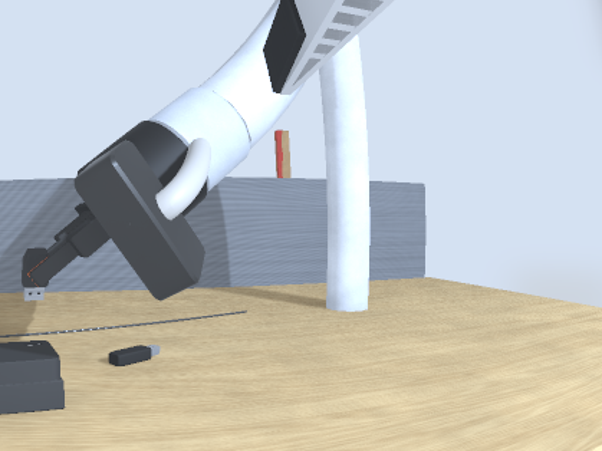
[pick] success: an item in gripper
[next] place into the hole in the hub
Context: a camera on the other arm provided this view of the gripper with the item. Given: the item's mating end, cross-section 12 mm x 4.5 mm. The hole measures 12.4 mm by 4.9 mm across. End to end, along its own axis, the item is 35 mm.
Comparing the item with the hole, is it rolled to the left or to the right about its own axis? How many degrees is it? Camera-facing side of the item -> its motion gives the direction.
Hard to tell from this view: somewhere between 9.0° left and 26.0° right. I'd look again from closer, or from another side.
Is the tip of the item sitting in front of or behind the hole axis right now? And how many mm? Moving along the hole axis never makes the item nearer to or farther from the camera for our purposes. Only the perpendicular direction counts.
Can't tell exactly from this view: somewhere between 12 mm in front and 4 mm behind. I'd look again from closer, or from another side.
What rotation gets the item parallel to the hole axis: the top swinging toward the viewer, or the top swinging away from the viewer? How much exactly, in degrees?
31.2° away
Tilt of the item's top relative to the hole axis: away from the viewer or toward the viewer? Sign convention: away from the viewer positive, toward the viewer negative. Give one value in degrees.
-31.2
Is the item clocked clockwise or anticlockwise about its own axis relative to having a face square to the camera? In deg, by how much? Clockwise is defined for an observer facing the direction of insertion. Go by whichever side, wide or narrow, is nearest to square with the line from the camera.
Can't tell exactly from this view: probably between 3.0° anticlockwise and 38.0° anticlockwise. A closer look or another angle would help.
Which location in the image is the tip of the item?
(33, 298)
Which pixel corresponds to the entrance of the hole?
(33, 344)
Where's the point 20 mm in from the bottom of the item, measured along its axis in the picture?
(35, 272)
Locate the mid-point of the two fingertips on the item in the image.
(30, 279)
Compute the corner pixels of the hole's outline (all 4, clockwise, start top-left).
(23, 343), (42, 342), (43, 344), (24, 345)
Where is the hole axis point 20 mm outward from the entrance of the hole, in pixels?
(32, 314)
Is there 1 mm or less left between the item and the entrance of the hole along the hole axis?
no
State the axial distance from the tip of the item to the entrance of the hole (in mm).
32
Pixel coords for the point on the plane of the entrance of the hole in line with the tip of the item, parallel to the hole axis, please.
(35, 347)
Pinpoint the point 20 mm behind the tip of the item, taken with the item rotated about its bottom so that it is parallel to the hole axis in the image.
(32, 266)
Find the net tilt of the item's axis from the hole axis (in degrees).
31.5
